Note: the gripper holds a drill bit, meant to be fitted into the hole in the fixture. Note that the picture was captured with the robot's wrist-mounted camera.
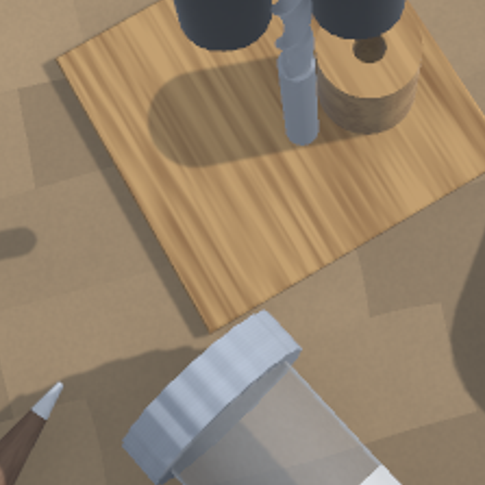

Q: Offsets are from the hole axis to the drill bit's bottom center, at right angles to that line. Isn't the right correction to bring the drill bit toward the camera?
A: No

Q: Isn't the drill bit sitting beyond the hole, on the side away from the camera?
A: No

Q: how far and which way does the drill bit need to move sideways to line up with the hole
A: 9 mm right
